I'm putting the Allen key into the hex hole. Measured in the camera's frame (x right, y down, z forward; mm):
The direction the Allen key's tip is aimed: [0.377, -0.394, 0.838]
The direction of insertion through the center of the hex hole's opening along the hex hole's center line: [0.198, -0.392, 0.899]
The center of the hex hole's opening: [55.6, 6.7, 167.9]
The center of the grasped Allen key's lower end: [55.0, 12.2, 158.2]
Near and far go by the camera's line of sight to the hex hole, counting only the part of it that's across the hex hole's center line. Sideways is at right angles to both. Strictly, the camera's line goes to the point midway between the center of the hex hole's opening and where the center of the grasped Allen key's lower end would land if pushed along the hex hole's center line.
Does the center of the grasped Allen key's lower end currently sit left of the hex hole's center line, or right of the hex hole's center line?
Right
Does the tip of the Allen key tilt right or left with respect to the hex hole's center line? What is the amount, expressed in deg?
Right, 10.7°
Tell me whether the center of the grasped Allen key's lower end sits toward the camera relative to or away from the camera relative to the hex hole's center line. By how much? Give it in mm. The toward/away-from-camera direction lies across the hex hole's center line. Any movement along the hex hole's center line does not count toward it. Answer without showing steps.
Away, 1.6 mm
